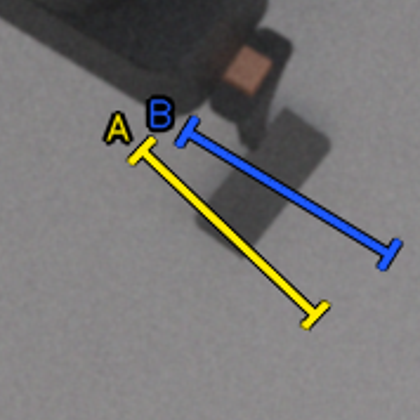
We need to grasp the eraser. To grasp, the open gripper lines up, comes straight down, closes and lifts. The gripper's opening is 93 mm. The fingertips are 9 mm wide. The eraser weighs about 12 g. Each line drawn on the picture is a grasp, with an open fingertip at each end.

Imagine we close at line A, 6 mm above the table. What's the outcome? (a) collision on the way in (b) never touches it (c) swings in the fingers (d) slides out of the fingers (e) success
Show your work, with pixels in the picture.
Open fingertips: (142, 150) and (315, 315)
Way in: clear.
The fingers overlap it by 6 mm from their tips.
Width at the pads: 22 mm
Once gripped, the pads press on it head-on.
Weight: about 12 g
Center of mass: (263, 182), 24 mm horizontally from the middle of where it's gripped
The pads can hold that.
Answer: e
